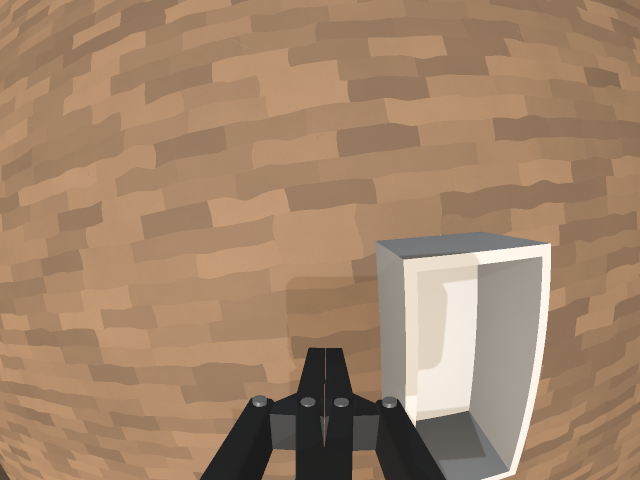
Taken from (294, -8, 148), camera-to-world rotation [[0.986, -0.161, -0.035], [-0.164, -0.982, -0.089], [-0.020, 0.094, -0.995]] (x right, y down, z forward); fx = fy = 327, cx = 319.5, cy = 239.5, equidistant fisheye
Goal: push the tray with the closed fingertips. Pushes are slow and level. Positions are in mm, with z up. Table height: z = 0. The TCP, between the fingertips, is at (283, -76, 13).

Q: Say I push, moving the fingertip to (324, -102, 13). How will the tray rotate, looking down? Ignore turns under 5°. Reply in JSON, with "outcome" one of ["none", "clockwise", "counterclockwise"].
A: {"outcome": "counterclockwise"}

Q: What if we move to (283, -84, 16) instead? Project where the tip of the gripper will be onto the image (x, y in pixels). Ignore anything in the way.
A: (328, 380)

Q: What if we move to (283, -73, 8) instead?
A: (324, 353)

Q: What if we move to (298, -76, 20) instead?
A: (360, 364)
